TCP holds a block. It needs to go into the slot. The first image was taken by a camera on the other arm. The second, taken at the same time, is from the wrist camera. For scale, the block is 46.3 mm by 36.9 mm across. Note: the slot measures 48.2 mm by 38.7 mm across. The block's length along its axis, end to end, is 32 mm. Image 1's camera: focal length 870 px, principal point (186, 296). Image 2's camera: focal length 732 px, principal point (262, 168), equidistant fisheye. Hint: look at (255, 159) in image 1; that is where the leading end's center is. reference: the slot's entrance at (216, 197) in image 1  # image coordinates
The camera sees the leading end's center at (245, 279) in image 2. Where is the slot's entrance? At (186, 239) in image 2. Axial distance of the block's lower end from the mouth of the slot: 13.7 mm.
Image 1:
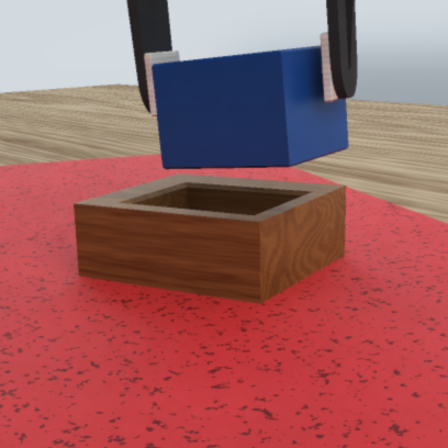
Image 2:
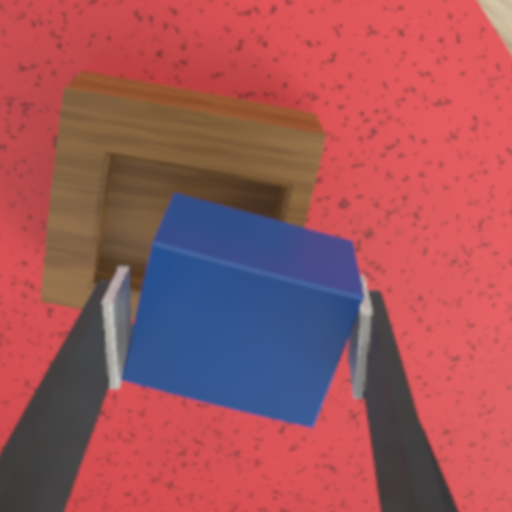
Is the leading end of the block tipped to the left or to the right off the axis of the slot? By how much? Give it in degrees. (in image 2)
5° right

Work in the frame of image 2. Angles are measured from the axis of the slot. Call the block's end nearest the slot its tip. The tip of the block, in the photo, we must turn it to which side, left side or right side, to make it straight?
left

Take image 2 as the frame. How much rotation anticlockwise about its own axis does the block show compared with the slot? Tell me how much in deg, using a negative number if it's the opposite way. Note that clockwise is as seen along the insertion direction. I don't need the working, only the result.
-4

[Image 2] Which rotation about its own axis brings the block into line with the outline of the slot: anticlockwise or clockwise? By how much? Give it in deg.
4° anticlockwise

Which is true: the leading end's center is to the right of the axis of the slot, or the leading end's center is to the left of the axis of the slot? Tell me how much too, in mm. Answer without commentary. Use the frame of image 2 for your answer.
15.8 mm right

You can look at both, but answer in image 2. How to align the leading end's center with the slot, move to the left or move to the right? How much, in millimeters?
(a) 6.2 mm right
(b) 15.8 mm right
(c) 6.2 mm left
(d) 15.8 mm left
d

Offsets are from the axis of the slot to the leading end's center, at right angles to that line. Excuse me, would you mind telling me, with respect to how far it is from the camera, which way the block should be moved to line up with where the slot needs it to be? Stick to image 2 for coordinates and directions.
Nearer the camera

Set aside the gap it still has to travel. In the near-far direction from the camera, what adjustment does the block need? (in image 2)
Move it nearer the camera.

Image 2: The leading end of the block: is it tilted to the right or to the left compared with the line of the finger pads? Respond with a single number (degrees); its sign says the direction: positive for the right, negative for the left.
0

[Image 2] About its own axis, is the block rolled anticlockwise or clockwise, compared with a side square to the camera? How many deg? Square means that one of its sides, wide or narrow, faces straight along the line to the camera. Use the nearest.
9° clockwise

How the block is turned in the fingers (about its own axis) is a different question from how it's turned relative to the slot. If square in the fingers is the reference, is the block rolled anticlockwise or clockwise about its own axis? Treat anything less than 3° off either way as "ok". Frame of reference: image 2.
clockwise
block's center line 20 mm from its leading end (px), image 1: (250, 94)
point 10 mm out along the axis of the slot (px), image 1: (215, 167)
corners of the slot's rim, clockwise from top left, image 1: (123, 202), (187, 182), (307, 192), (252, 214)
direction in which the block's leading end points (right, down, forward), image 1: [0.11, 0.96, 0.26]
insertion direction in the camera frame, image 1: [0.03, 0.95, 0.30]
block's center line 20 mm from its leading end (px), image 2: (240, 316)
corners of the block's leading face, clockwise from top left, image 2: (176, 194), (348, 241), (307, 355), (147, 314)
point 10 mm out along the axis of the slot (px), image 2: (184, 254)
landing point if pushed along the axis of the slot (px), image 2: (243, 257)
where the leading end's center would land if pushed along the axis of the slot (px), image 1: (256, 202)

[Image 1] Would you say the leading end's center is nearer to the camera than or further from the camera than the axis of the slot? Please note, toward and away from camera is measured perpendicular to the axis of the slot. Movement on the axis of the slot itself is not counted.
nearer

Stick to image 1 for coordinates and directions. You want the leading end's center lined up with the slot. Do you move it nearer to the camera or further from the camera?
further

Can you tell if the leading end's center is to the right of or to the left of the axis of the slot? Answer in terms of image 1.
right

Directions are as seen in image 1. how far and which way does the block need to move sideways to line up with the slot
12.9 mm left

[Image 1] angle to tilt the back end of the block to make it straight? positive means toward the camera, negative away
+2°

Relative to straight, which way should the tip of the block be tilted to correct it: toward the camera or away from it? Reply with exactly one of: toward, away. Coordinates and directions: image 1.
away
